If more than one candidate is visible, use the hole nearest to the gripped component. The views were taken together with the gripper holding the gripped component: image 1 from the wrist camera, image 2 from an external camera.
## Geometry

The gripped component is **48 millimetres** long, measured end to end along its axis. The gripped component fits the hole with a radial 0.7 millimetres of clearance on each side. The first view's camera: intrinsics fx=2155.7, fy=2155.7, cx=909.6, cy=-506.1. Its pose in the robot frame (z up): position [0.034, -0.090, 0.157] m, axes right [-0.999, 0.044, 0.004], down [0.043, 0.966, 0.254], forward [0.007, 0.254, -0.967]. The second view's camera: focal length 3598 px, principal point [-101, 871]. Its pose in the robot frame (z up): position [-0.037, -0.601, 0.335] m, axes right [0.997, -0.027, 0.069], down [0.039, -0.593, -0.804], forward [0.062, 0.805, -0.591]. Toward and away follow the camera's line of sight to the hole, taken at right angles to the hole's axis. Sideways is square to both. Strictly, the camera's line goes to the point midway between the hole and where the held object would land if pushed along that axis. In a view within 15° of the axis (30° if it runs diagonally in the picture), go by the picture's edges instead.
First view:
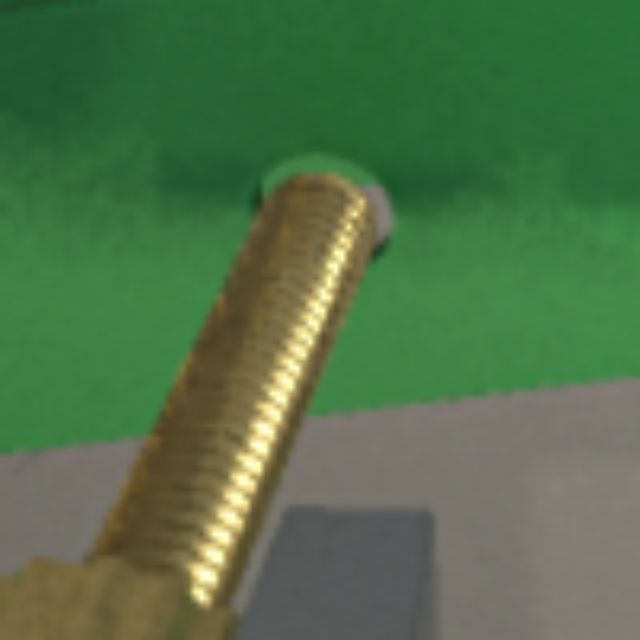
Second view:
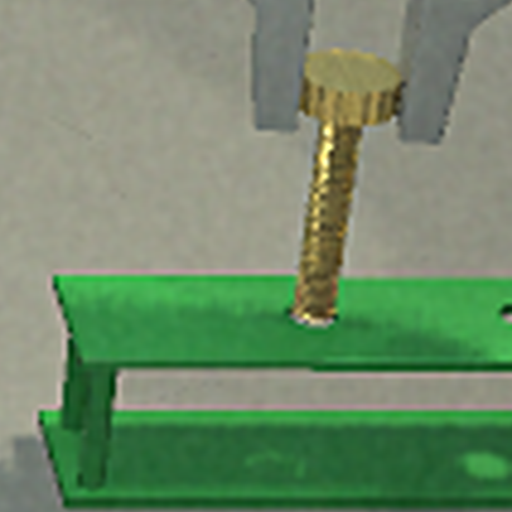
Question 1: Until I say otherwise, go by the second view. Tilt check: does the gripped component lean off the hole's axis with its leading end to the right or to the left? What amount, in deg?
0.0°
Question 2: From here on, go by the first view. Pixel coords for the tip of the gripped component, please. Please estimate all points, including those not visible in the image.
[320, 221]
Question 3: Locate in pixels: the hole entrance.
[322, 217]
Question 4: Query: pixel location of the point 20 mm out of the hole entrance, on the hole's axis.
[231, 419]
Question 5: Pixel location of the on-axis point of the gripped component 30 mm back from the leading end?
[173, 551]
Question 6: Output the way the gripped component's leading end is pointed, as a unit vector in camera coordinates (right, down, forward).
[0.00, -0.25, 0.97]
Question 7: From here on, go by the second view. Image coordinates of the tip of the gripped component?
[312, 312]
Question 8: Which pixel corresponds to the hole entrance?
[312, 313]
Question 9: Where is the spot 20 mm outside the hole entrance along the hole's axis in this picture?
[327, 214]
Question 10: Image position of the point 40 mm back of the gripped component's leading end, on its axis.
[343, 110]
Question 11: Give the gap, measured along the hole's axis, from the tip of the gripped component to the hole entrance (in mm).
0.2 mm
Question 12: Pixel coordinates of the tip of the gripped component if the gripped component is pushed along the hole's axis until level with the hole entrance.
[312, 313]
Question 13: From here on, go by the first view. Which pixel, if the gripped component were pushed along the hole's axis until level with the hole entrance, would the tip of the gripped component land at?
[321, 219]
